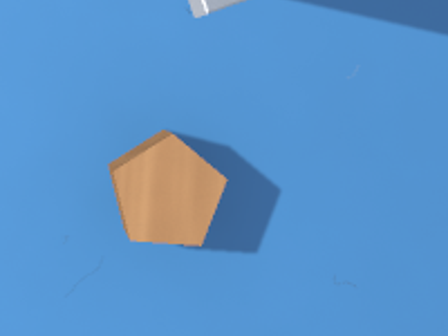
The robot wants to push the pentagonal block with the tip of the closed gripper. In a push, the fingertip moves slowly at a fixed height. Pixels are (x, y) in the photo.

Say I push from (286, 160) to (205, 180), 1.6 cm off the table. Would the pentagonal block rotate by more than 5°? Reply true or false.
false

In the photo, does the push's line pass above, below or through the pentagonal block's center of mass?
Through it

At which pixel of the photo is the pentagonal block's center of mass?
(164, 189)

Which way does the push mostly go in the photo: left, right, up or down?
left
